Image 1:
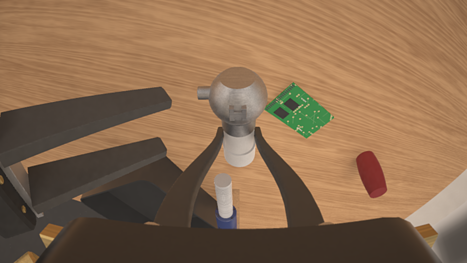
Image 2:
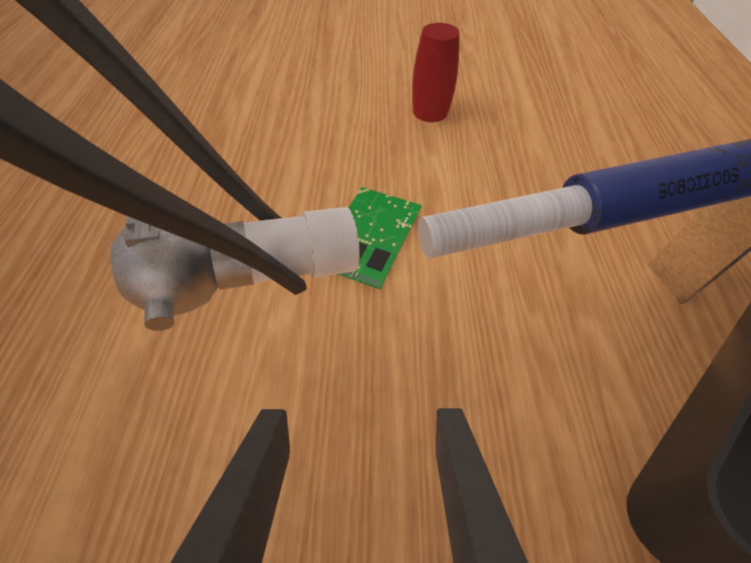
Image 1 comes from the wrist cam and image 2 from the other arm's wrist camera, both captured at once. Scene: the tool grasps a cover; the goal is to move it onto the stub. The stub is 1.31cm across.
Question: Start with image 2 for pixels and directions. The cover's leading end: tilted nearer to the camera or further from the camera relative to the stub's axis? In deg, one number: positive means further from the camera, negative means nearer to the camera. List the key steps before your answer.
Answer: If it were straight, the cover would be seen about 83° from end-on
It's seen about 77° from end-on
Its rear end leans 83 - 77 = 6° nearer to the camera, so its leading end points further from the camera
So: 6
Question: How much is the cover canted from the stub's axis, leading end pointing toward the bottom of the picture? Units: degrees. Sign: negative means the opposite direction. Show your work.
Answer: Leading end at (350, 239)
50 mm back along its center line: (190, 260)
If it were straight, that would be at (196, 271)
The difference has a component of 11.6 px toward the top of the picture
At about 3.27 px/mm, that's 11.6 / 3.27 = 3.5 mm
Its rear end leans asin(3.5 / 50) = 4° that way, so its leading end points toward the bottom of the picture
So: 4
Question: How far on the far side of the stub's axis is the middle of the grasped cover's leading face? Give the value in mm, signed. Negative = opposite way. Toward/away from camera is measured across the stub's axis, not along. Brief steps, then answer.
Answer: Image 2: leading end at (350, 239), stub at (425, 238)
Image 1: leading end at (239, 153), stub at (222, 180)
Let g be the gap along the axis, d the offset away from image 2's camera, and s the offset downward in image 2
s ≈ -4.7 mm
In image 2 it looks 24.3 mm out along the axis: 0.95 g + 0.3 d + 0.01 s = 24.3
In image 1 it looks 13.4 mm across the axis (right is positive): 0.72 d - 0.7 s = 13.4
Solving: g = 21.2 mm, d = 14.0 mm
So: 14.0
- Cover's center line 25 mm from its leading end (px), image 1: (238, 132)
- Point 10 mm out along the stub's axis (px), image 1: (222, 172)
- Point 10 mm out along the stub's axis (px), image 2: (394, 245)
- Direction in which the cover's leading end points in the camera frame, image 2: [0.95, -0.16, 0.27]
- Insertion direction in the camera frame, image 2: [0.96, -0.22, 0.16]
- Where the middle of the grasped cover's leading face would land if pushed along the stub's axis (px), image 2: (410, 226)
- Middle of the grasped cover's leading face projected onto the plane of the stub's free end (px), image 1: (239, 171)
